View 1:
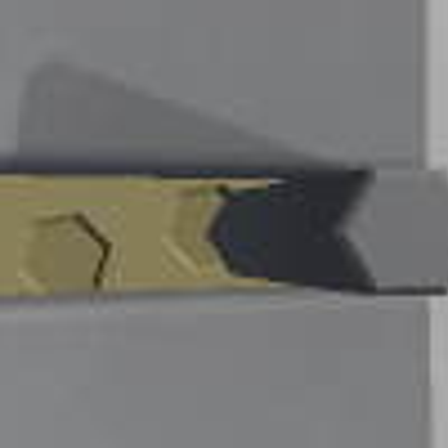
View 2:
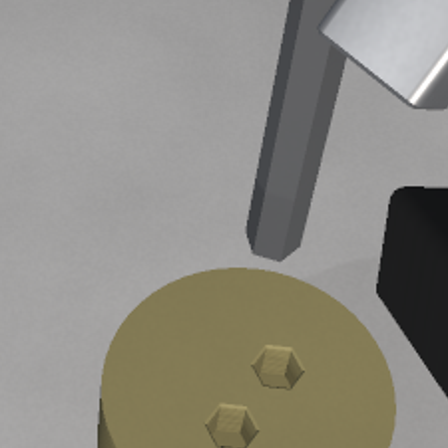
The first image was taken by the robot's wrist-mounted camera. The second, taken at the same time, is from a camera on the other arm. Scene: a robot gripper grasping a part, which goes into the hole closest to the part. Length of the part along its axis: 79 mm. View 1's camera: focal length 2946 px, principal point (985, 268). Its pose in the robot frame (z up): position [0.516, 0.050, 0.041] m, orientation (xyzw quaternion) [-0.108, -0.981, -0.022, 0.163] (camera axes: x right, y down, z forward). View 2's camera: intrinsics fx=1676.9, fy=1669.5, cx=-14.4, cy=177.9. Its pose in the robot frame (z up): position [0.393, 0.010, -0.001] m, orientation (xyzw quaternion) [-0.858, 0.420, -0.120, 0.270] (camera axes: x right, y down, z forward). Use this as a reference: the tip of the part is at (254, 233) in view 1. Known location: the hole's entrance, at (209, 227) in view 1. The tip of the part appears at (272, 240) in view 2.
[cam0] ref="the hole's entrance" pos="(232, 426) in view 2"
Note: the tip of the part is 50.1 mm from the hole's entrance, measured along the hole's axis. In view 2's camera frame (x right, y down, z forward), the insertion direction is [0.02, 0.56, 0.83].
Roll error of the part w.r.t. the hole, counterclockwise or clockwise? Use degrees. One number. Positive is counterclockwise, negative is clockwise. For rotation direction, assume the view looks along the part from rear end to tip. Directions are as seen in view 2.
-12
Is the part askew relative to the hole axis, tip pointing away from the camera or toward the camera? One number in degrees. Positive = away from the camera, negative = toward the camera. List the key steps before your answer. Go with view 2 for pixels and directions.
If it were straight, the part would be seen about 33° from end-on
It's seen about 33° from end-on
Its rear end leans 33 - 33 = 0°
=> 0
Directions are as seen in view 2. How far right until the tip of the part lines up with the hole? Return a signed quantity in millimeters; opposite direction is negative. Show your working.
Tip at (272, 240), hole at (232, 426)
Gap along the axis ≈ 50.1 mm
Pushed straight in, it lands at (231, 421)
Its miss has a component of 1.7 px left
Scale that way ≈ 6.91 px/mm
Offset = 1.7 / 6.91 = 0.2 mm
=> 0.2
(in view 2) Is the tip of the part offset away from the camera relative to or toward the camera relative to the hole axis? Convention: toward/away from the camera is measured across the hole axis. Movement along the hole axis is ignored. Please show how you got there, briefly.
Tip at (272, 240), hole at (232, 426)
Gap along the axis ≈ 50.1 mm
Pushed straight in, it lands at (231, 421)
Its miss has a component of 5.2 px away from the camera
Scale that way ≈ 6.09 px/mm
Offset = 5.2 / 6.09 = 0.9 mm
=> away
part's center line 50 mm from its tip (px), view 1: (336, 232)
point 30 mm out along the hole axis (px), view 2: (254, 326)
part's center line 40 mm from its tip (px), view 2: (317, 33)
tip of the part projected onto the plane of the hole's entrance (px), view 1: (203, 235)
